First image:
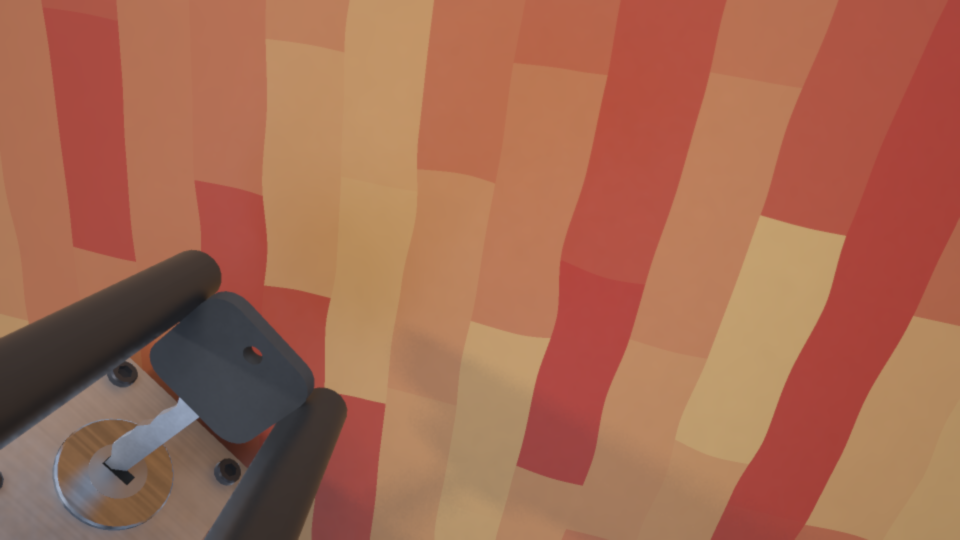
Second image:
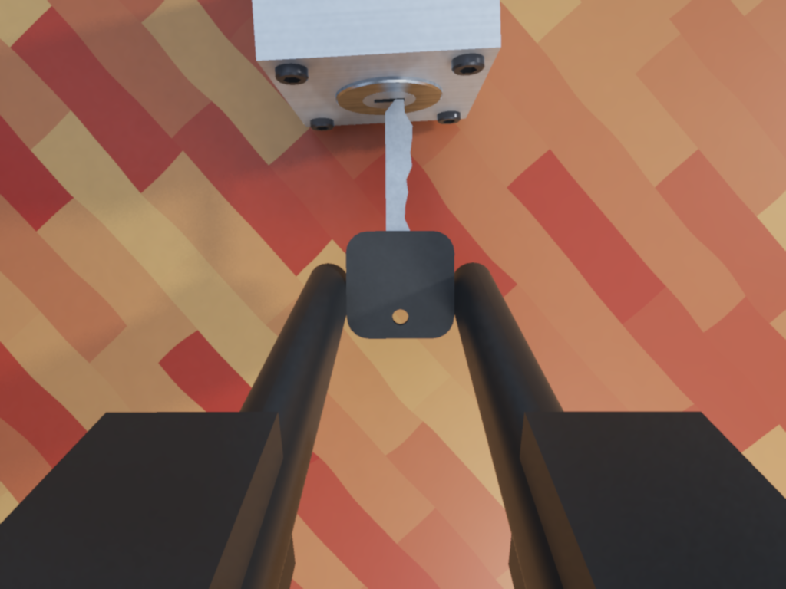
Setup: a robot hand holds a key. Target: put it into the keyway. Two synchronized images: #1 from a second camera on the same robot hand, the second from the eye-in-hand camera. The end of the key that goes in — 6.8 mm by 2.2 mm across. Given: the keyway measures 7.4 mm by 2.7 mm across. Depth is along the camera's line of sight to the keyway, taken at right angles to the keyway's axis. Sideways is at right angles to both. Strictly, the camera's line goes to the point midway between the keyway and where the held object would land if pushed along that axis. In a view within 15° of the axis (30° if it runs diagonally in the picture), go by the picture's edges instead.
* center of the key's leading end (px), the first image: (111, 462)
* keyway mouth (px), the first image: (118, 470)
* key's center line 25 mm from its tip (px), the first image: (174, 414)
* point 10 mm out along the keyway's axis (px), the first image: (141, 451)
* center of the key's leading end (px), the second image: (399, 100)
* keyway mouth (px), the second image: (389, 100)
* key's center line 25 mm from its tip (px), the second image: (399, 205)
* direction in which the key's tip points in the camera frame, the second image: [-0.01, -1.00, -0.09]
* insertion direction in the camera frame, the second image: [-0.05, -1.00, -0.09]
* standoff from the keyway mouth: 0.2 mm
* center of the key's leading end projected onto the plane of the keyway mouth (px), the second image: (399, 100)
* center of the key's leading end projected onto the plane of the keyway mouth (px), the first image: (111, 462)

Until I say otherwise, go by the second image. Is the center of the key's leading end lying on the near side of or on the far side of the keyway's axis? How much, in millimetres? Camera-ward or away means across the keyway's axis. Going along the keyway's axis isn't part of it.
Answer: 0.2 mm to the far side

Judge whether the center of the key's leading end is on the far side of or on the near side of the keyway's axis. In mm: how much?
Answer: 0.2 mm to the far side

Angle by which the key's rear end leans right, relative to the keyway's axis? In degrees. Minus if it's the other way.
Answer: -2

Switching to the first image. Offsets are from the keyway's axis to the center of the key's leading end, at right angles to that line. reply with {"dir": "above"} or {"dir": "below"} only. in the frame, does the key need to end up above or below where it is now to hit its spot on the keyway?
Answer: {"dir": "below"}

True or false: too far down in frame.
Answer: False
